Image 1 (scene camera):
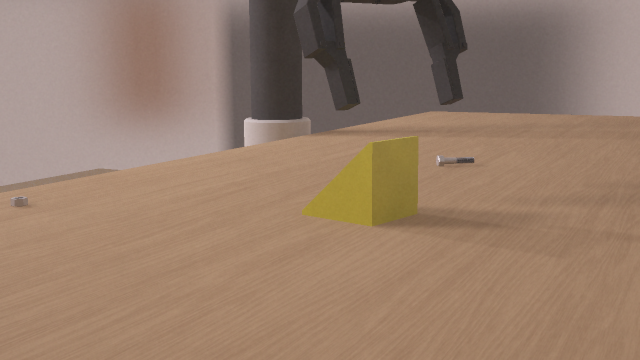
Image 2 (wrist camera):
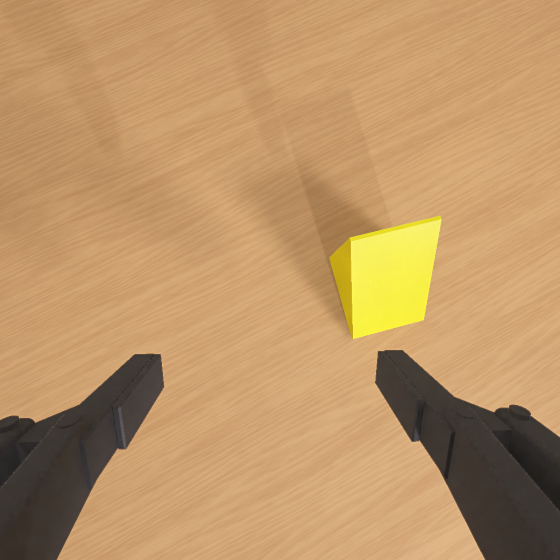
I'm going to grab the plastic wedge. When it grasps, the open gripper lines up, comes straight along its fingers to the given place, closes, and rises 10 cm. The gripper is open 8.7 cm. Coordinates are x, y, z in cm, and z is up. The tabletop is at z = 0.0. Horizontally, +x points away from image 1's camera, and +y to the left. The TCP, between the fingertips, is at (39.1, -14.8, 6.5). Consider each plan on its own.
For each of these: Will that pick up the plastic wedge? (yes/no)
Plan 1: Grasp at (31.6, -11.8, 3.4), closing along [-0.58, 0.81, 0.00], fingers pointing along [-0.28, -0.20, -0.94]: no
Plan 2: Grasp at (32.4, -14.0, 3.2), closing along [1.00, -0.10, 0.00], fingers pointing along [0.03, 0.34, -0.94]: no
